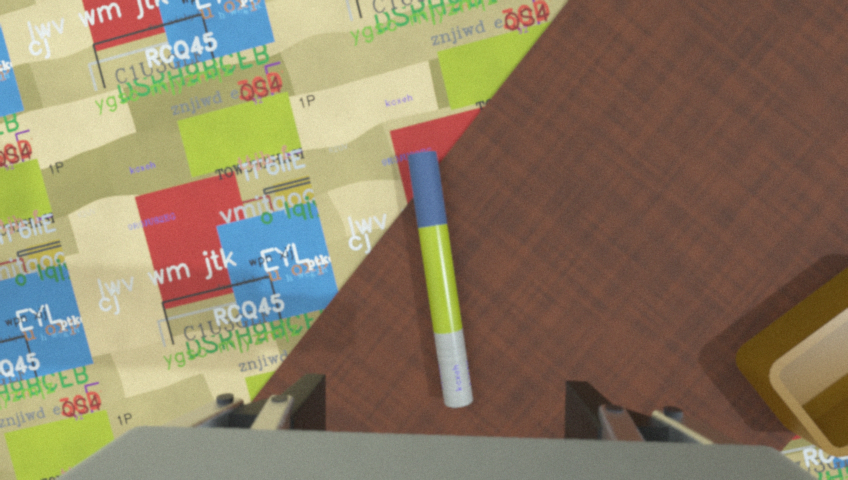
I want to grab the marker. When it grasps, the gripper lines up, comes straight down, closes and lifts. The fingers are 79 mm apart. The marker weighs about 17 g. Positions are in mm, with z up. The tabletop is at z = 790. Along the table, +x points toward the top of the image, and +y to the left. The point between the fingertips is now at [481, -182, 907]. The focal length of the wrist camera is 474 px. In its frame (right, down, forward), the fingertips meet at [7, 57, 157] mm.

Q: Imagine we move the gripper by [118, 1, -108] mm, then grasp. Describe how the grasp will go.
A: The fingers miss it, and close on air.

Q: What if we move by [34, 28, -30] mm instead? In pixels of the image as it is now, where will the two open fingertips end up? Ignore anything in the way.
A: [275, 294] and [474, 298]

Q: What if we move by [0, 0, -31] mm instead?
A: [345, 377] and [545, 383]
